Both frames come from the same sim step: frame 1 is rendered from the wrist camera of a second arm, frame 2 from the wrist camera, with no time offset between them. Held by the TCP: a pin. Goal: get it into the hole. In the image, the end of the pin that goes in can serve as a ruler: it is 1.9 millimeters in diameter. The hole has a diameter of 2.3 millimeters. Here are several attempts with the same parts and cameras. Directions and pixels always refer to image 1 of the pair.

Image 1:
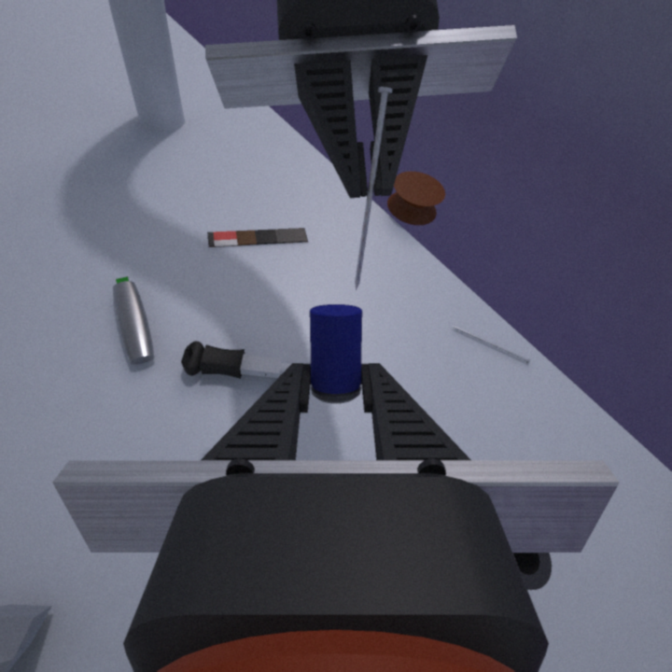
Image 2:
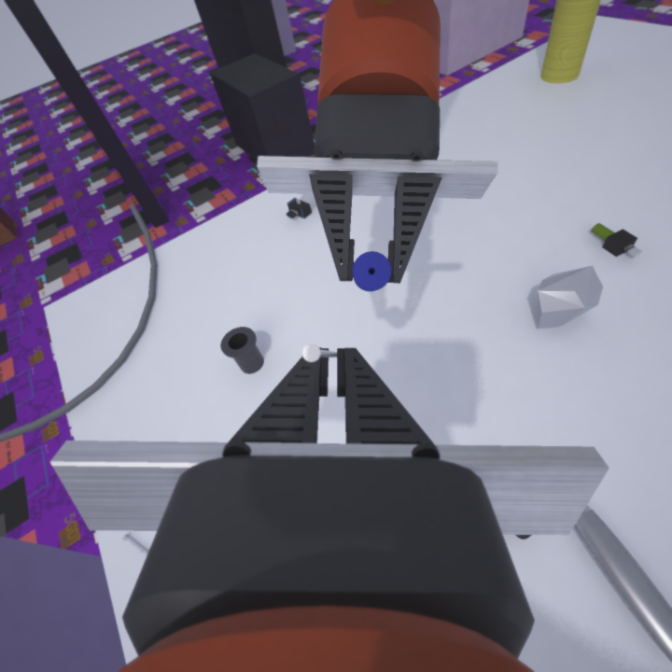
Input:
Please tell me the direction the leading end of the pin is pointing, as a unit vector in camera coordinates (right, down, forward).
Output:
[-0.12, 0.90, 0.42]

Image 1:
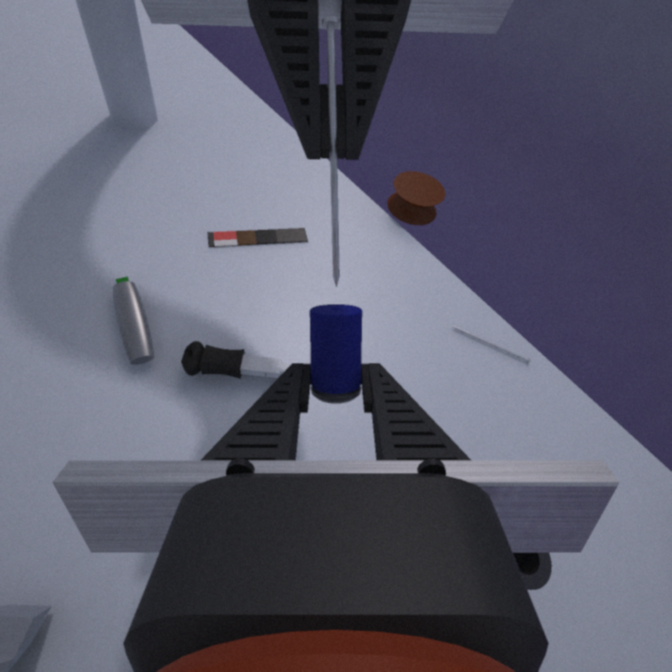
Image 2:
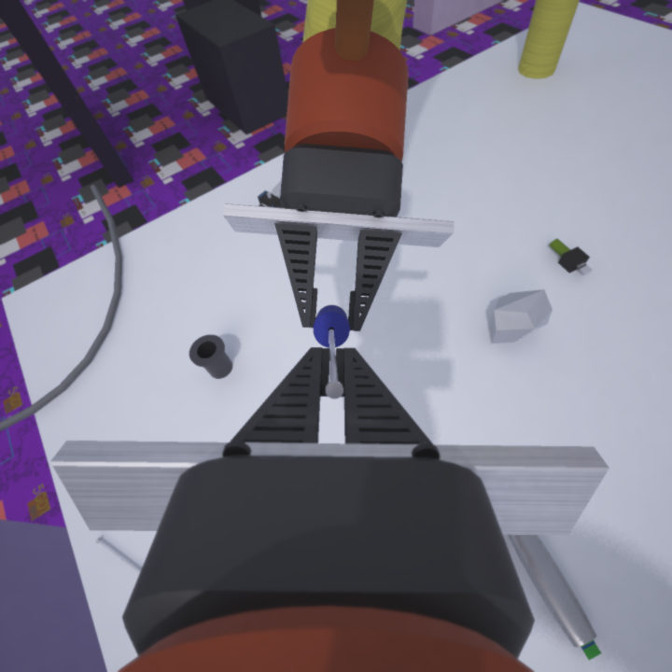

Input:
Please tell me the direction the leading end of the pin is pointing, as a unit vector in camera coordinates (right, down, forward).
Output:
[0.02, 0.97, 0.23]

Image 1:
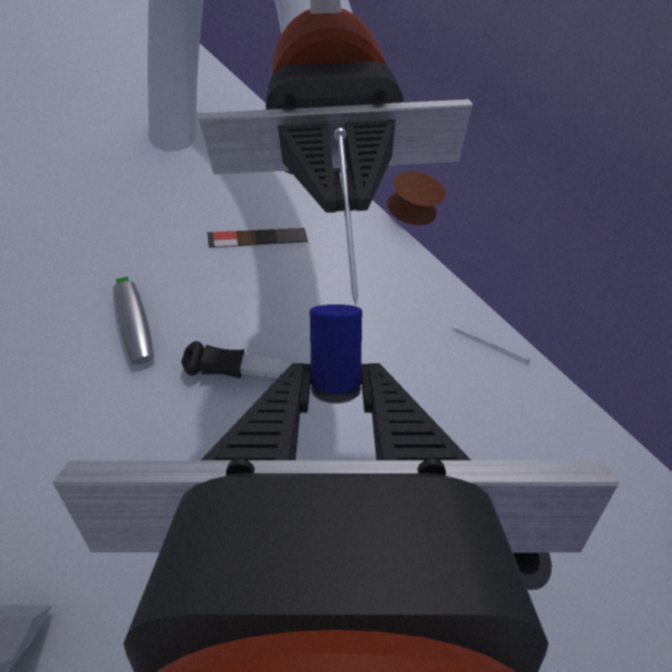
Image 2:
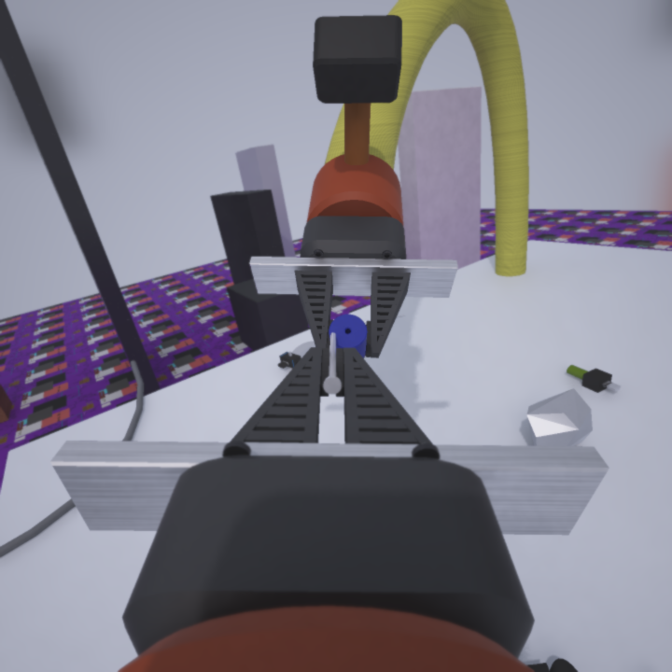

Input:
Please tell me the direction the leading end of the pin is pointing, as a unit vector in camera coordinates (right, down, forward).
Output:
[0.07, 0.95, -0.31]
